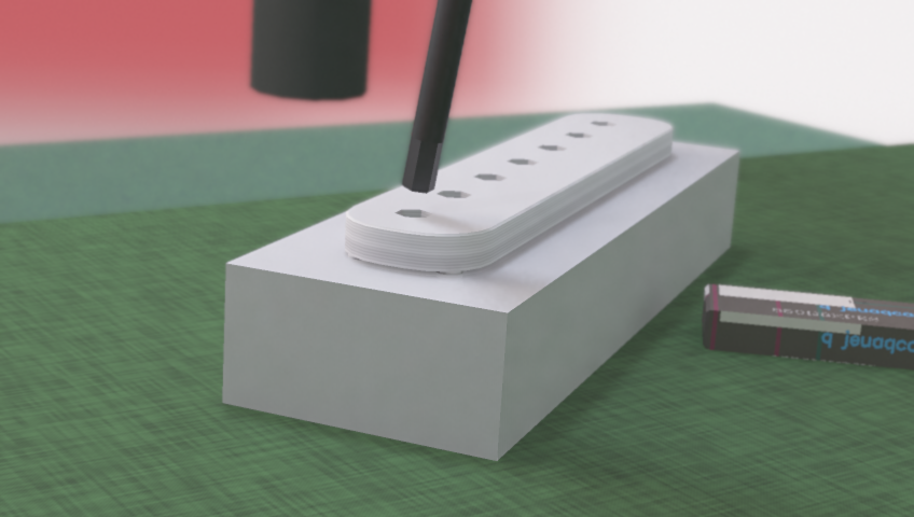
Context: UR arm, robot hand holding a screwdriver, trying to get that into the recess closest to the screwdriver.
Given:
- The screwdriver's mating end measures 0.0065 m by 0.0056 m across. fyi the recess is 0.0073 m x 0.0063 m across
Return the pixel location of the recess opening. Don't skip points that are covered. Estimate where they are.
[413, 213]

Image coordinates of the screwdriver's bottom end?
[417, 188]

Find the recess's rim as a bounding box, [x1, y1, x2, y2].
[395, 209, 431, 217]

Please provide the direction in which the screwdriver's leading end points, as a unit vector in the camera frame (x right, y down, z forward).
[-0.20, 0.93, 0.31]

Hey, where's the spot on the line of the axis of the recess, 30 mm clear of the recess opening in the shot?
[422, 54]

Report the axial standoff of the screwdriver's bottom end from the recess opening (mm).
4.7 mm

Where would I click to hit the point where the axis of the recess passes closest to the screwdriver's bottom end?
[414, 189]

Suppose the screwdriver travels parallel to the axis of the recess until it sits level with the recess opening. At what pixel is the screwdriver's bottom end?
[416, 212]

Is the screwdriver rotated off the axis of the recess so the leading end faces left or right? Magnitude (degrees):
Left, 8°

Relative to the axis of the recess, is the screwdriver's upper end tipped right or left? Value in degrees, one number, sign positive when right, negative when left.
8

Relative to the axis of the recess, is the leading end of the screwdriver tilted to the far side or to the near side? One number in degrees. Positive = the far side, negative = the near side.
4
